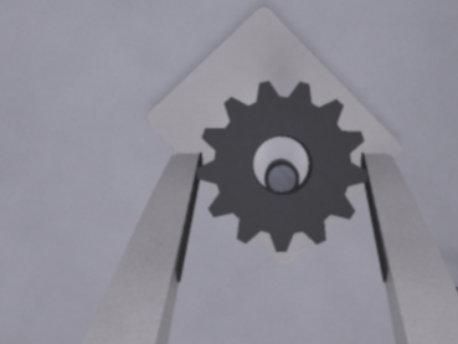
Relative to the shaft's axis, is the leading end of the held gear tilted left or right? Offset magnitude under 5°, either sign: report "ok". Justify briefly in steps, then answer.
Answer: Leading end at (280, 164)
10 mm back along its center line: (282, 164)
If it were straight, that would be at (281, 165)
The difference has a component of 0.7 px right
At about 3.88 px/mm, that's 0.7 / 3.88 = 0.2 mm
Its rear end leans asin(0.2 / 10) = 1° that way, so its leading end points left
Final answer: ok
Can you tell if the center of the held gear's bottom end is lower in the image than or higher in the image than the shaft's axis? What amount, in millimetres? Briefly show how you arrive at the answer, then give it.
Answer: Leading end at (280, 164), shaft at (282, 179)
Gap along the axis ≈ 61.7 mm
Pushed straight on, it lands at (278, 158)
Its miss has a component of 20.8 px up in the image
Scale that way ≈ 2.64 px/mm
Offset = 20.8 / 2.64 = 7.9 mm
Final answer: higher, 7.9 mm
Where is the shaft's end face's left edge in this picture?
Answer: (268, 179)
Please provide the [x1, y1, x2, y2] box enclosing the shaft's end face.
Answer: [268, 165, 295, 192]
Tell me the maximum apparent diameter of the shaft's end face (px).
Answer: 27 px
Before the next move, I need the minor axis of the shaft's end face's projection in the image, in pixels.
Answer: 27 px
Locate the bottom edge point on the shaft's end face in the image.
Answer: (282, 192)
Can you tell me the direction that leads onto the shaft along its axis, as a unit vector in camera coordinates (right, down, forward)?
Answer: [-0.02, 0.05, 1.00]
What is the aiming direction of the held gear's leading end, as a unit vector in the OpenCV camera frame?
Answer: [-0.03, 0.08, 1.00]
